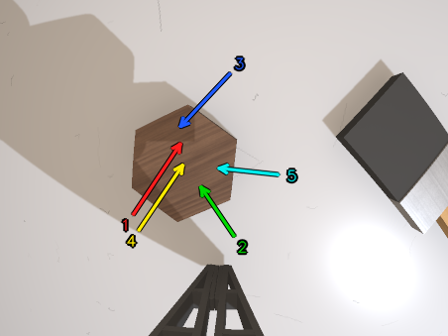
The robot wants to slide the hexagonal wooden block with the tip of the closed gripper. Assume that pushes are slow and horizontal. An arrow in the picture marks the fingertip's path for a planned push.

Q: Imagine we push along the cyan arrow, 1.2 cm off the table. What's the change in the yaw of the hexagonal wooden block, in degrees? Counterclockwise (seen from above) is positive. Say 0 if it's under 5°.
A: 0
